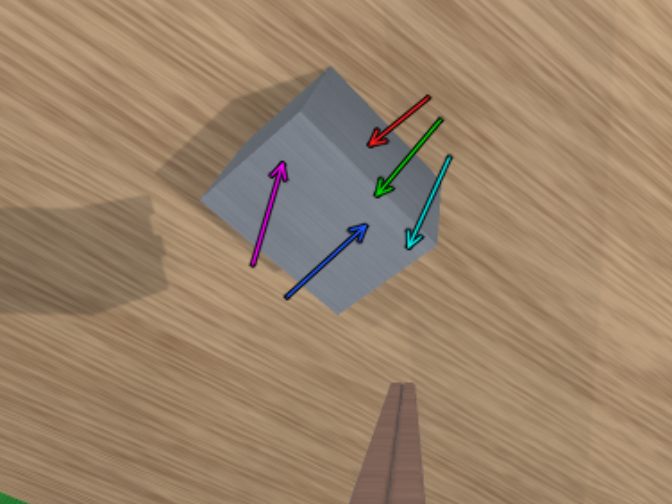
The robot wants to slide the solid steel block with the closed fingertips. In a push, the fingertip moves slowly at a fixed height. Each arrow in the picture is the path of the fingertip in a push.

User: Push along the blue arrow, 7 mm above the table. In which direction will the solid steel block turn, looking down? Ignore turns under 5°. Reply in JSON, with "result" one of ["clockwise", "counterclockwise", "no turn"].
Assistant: {"result": "counterclockwise"}
